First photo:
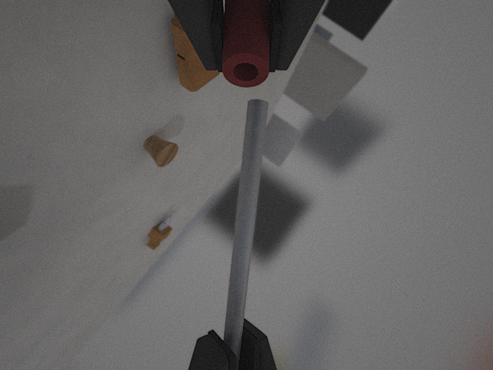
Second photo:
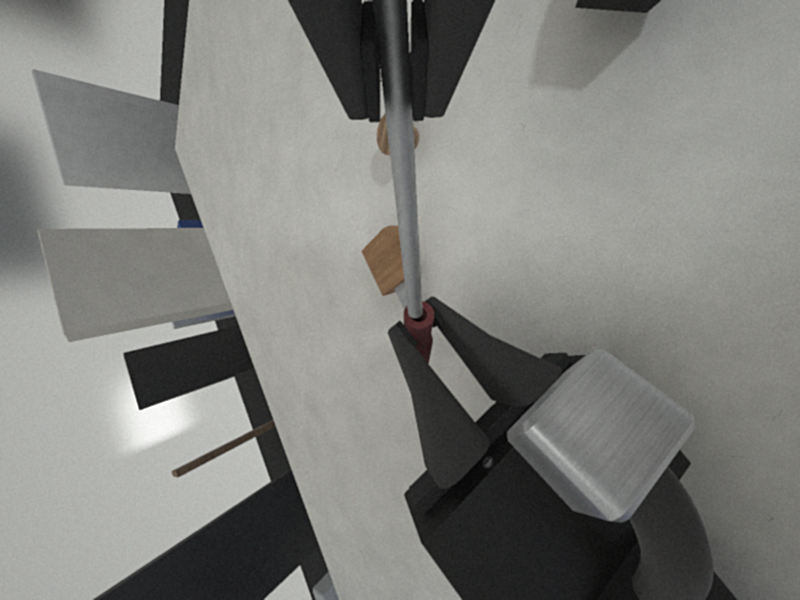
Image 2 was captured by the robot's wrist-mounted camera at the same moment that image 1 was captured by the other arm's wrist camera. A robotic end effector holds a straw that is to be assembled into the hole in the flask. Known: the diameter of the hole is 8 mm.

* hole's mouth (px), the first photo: (245, 72)
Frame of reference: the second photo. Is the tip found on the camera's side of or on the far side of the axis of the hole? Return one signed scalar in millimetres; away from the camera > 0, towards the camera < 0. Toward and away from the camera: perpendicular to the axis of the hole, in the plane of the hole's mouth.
-4.2
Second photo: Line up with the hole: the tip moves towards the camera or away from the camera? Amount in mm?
4.2 mm away
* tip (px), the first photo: (258, 103)
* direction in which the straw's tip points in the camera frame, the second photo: [0.09, 0.65, 0.76]
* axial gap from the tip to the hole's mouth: 11.1 mm
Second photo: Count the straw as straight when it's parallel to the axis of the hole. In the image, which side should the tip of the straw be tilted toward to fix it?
Left
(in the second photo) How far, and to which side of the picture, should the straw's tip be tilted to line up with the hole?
4° to the left
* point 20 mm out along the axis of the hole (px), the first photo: (244, 134)
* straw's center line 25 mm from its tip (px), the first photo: (249, 186)
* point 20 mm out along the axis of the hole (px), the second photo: (419, 293)
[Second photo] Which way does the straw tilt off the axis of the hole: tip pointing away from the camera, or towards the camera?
towards
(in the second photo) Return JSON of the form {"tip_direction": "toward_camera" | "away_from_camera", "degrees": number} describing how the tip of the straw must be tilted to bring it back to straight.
{"tip_direction": "away_from_camera", "degrees": 11}
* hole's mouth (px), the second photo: (418, 314)
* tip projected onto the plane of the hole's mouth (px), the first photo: (258, 67)
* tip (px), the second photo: (415, 312)
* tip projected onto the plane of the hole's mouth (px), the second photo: (415, 322)
